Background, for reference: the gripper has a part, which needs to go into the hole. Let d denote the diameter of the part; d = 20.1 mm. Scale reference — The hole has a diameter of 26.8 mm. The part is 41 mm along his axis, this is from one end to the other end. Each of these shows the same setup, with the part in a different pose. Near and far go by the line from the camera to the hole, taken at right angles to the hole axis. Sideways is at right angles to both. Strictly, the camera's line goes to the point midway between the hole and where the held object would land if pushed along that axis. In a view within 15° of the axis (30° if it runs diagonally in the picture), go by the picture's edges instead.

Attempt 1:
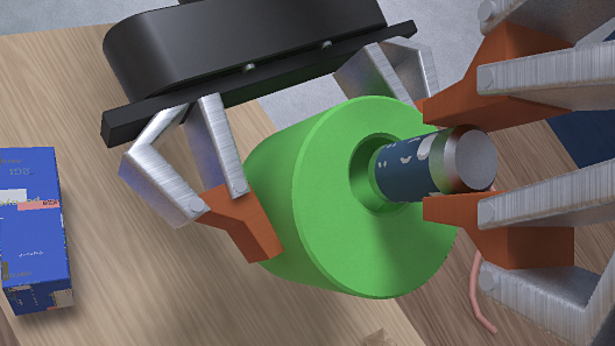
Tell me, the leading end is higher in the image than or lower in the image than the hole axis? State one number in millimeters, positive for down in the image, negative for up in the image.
0.0
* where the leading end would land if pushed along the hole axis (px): (384, 175)

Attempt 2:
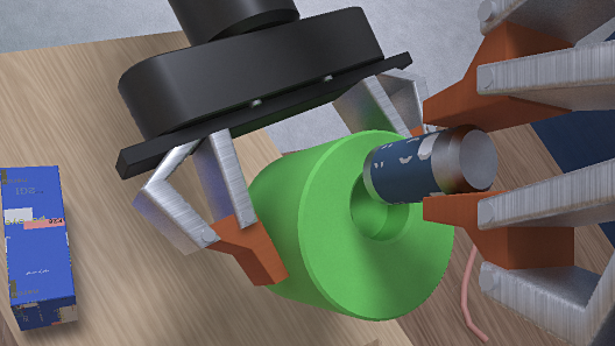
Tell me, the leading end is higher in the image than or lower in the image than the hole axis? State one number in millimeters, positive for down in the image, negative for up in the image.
-10.2
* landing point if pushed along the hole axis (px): (362, 179)

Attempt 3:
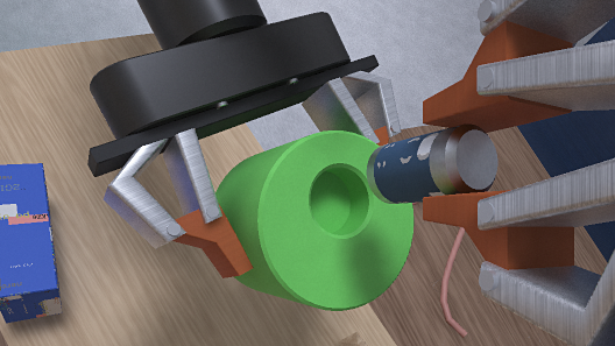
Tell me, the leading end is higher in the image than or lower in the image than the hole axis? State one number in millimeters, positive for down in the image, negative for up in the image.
-7.3
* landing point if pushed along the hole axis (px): (343, 181)

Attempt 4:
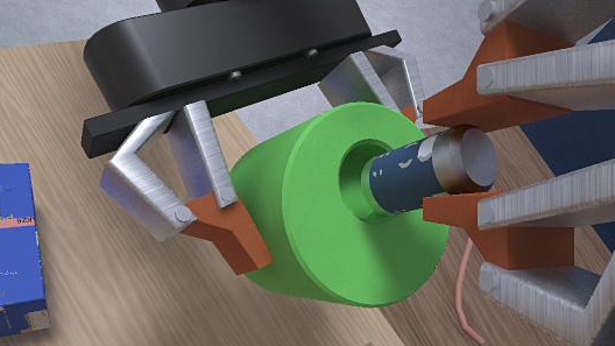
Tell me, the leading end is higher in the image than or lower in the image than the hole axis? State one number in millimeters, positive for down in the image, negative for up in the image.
2.2
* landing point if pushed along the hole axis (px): (373, 188)

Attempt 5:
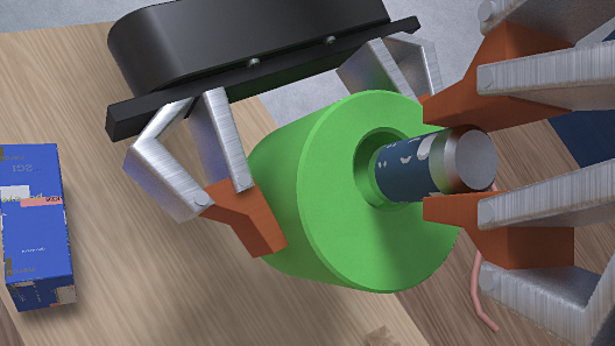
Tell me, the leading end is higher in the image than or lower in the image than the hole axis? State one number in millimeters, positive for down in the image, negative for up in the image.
1.7
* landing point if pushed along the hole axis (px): (385, 175)

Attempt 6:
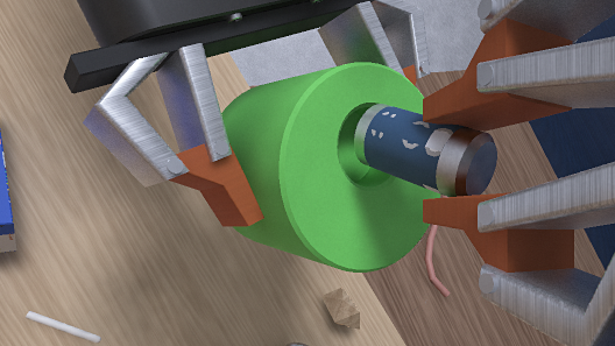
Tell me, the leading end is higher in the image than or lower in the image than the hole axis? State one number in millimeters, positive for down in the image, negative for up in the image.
-4.5
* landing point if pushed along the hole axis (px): (363, 133)

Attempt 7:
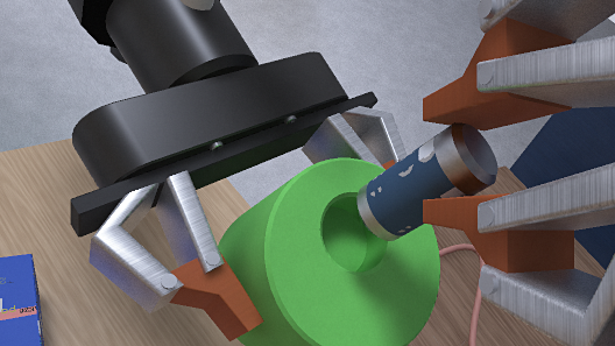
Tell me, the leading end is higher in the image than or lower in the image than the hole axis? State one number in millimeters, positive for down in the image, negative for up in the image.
-3.2
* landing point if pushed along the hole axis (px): (353, 224)

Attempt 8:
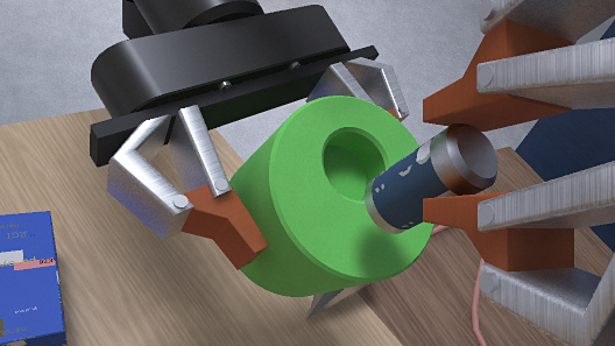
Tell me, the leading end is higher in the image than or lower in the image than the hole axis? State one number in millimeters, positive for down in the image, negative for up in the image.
17.7
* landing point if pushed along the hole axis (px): (361, 217)
